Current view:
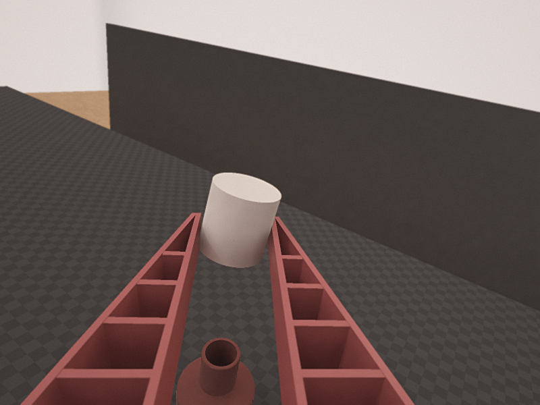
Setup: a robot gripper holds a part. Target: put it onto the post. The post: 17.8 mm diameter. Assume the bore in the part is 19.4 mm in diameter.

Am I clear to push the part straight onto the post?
No. Tilt the part's rear end 6.9° to the left and 3.3° toward the viewer, pivoting on its bottom. Move the part 1.9 mm to the right and 6.1 mm away from the viewer. Then push it straight on.

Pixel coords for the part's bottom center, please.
(230, 248)

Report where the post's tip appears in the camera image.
(221, 352)

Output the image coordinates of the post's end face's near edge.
(219, 369)

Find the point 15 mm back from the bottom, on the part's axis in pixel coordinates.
(240, 212)

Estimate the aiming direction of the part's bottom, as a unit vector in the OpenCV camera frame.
[-0.27, 0.89, 0.36]

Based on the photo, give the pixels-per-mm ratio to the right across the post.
2.2

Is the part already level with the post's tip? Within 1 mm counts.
No

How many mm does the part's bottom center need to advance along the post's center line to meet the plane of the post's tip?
60.9 mm

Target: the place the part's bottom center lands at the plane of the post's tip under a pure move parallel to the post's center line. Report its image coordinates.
(215, 363)

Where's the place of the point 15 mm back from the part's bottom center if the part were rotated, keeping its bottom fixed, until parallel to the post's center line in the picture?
(235, 212)

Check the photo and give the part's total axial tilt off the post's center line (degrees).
7.6
